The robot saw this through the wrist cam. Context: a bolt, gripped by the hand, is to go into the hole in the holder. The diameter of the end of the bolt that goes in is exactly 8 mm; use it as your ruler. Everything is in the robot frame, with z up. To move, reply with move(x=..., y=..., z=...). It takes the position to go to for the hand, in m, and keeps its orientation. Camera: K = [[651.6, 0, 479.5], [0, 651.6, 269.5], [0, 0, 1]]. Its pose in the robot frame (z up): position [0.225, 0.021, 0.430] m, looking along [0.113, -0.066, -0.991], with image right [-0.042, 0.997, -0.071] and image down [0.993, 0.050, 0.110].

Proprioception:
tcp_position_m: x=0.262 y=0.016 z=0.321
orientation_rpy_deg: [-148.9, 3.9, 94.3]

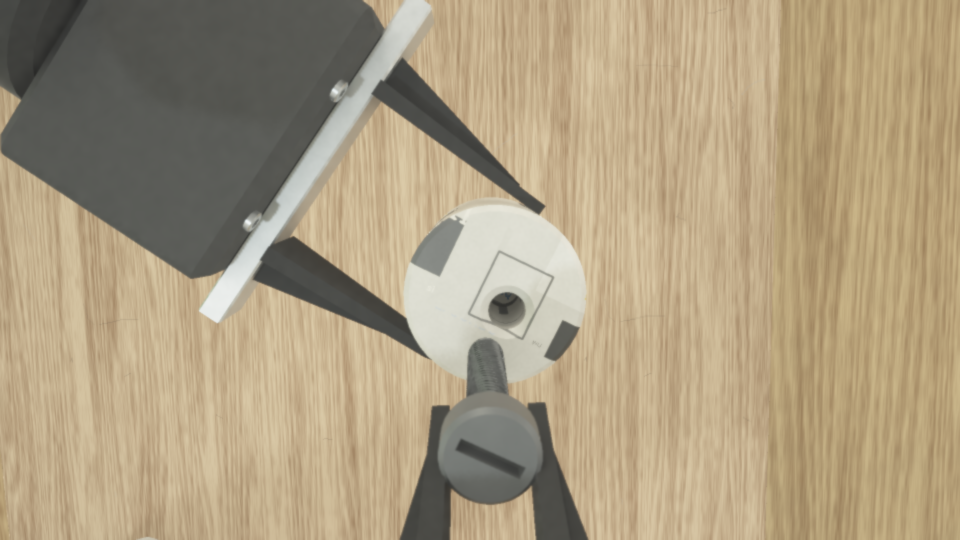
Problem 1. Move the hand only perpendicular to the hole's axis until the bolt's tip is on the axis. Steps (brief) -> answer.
Now at x=0.262 y=0.016 z=0.321
Move by x=-0.009 y=0.005 z=0.000
x: 0.262 - 0.009 = 0.253
y: 0.016 + 0.005 = 0.021
z: 0.321 + 0.000 = 0.321
So: move(x=0.253, y=0.021, z=0.321)
